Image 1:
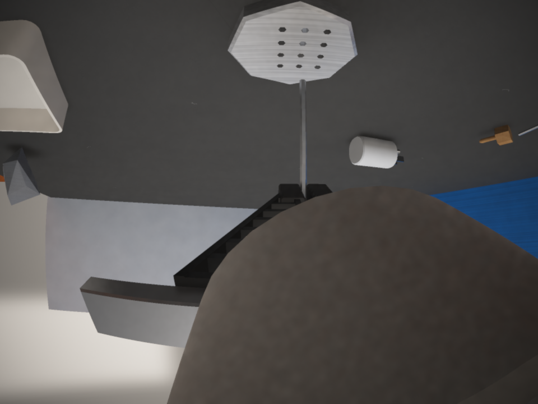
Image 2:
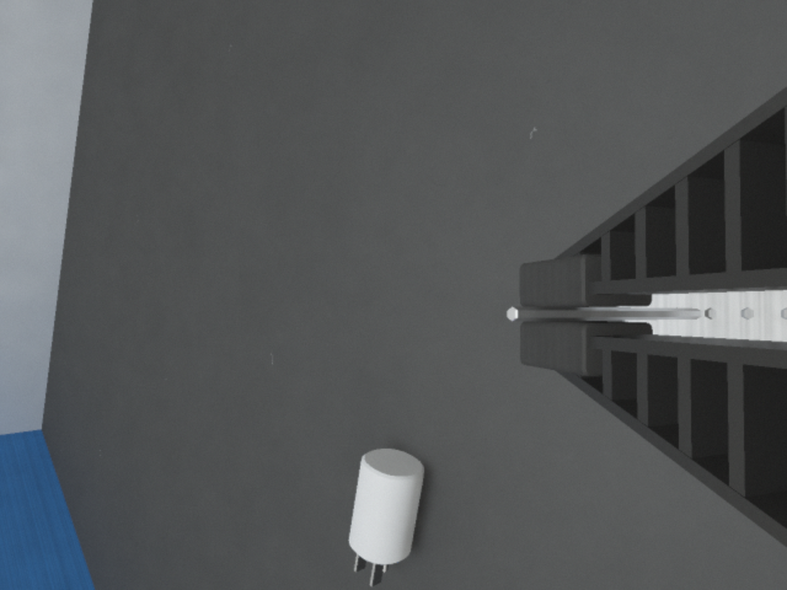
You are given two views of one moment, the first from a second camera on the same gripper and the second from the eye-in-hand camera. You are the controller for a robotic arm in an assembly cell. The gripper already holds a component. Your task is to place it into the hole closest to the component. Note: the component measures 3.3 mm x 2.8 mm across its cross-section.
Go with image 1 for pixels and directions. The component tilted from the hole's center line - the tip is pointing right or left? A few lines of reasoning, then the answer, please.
Tip at (302, 80)
50 mm back along its center line: (303, 178)
If it were straight, that would be at (307, 176)
The difference has a component of 3.7 px left
At about 2.17 px/mm, that's 3.7 / 2.17 = 1.7 mm
Its tail end leans asin(1.7 / 50) = 2° that way, so its tip points right
Final answer: right

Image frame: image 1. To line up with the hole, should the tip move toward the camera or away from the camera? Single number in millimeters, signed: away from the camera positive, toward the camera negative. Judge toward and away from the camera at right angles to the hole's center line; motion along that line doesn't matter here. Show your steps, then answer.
Image 1: tip at (302, 80), hole at (300, 55)
Image 2: tip at (697, 313), hole at (710, 313)
Let g be the gap along the axis, d the offset away from image 1's camera, and s the offset to the right in image 1
s ≈ 0.1 mm
In image 1 it looks 12.7 mm out along the axis: 0.78 g + 0.62 d = 12.7
In image 2 it looks 3.5 mm out along the axis: 0.28 g + 0.96 d - 0.1 s = 3.5
Solving: g = 17.4 mm, d = -1.4 mm
Final answer: 1.4

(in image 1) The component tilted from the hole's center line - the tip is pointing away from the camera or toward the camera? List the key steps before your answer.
If it were straight, the component would be seen about 57° from end-on
It's seen about 67° from end-on
Its tail end leans 67 - 57 = 10° away from the camera, so its tip points toward the camera
Final answer: toward

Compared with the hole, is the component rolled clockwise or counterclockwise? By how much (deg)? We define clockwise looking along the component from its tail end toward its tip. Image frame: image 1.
Can't tell exactly from this view: somewhere between 12° clockwise and 17° counterclockwise. A closer look or another angle would help.

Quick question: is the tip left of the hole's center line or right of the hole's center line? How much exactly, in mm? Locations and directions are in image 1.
0.1 mm right

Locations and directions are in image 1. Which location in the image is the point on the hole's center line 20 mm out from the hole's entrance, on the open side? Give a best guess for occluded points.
(302, 85)

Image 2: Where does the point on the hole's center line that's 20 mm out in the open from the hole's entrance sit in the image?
(688, 314)

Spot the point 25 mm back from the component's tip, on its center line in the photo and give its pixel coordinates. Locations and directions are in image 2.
(648, 313)

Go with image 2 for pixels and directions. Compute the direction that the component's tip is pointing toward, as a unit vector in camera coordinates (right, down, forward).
[0.83, 0.01, 0.56]

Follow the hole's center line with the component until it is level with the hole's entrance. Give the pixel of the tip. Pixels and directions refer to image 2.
(715, 313)

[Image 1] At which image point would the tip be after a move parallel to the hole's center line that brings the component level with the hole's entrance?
(300, 54)

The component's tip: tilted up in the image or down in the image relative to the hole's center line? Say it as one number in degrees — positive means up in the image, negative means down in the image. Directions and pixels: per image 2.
-1

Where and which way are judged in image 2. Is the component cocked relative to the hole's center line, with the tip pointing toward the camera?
yes
